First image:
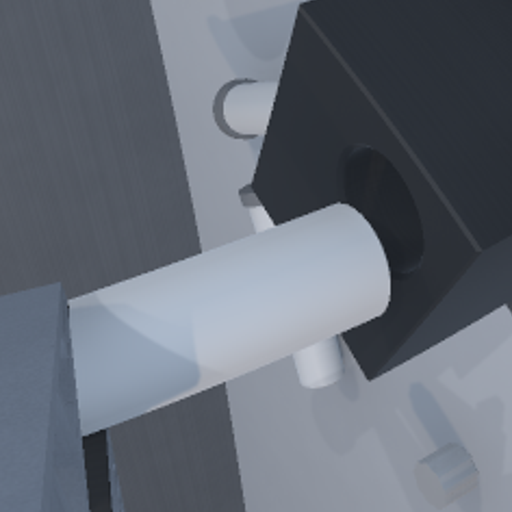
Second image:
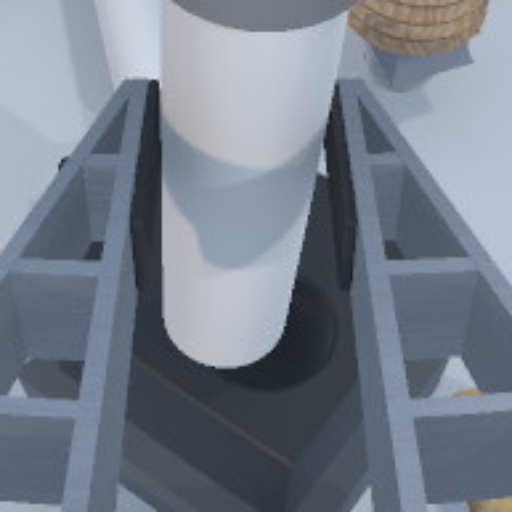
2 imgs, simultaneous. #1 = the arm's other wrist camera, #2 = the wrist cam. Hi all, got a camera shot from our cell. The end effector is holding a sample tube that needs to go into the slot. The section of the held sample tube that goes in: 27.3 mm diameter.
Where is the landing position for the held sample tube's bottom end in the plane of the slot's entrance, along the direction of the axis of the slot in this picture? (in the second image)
[225, 326]
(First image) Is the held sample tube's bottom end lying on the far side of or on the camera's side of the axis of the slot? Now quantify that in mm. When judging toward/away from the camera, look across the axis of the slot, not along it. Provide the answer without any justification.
Far side, 5.9 mm
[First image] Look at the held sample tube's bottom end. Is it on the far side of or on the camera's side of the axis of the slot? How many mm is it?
Far side, 5.9 mm
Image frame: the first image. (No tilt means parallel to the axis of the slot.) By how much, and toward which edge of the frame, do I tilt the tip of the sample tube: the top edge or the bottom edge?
3° toward the top edge
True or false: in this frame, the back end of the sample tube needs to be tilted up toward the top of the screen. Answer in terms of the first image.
False
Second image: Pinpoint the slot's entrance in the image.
[267, 327]
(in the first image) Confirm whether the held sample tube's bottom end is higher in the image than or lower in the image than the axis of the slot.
Lower
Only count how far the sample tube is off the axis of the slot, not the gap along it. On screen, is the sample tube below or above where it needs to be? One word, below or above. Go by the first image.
below
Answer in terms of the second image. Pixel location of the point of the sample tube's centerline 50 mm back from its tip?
[236, 197]
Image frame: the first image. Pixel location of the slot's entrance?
[377, 212]
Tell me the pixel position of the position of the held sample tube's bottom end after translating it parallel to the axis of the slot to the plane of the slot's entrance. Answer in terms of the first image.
[380, 248]
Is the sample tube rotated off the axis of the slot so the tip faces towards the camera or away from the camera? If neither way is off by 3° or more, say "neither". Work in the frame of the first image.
neither
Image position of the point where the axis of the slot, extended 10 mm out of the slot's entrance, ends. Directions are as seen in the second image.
[267, 309]
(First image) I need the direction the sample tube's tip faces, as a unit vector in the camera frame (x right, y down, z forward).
[0.94, -0.30, 0.17]
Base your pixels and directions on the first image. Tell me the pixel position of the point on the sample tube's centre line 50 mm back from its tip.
[159, 337]
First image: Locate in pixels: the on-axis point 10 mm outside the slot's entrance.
[342, 229]
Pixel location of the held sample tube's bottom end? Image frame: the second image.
[224, 314]
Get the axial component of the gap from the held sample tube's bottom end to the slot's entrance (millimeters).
6.3 mm
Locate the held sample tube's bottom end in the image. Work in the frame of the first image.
[358, 259]
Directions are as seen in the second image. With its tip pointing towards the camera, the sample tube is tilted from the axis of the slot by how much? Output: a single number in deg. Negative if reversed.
0
